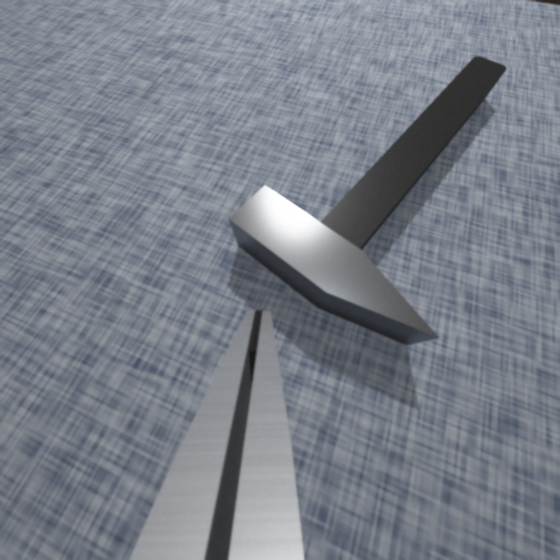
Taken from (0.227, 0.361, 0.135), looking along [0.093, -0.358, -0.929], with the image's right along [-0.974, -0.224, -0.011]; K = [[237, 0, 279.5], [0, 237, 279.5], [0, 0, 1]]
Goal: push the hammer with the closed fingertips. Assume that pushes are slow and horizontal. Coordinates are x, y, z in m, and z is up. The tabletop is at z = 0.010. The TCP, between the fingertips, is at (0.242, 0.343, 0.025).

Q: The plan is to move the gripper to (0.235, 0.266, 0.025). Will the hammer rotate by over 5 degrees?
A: Yes
